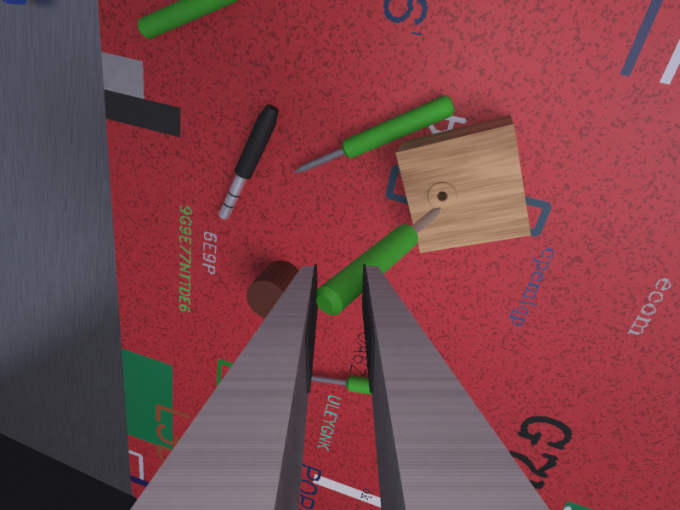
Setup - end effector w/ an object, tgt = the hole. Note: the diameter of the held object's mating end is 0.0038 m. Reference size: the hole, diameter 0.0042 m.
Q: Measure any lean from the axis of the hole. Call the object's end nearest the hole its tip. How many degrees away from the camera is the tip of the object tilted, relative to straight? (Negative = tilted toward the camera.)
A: -6°
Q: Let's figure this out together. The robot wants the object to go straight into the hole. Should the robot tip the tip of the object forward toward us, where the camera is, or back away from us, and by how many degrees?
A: Back away from us, 6 degrees.
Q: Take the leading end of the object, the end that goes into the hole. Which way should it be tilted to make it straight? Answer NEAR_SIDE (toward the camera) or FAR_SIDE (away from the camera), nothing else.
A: FAR_SIDE
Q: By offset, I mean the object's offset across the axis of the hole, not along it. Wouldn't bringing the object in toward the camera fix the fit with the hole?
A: Yes
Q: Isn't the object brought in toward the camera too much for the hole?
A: No
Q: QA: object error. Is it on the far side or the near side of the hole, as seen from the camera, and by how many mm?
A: Far side, 3 mm
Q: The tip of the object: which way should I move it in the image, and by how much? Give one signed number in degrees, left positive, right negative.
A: 18°
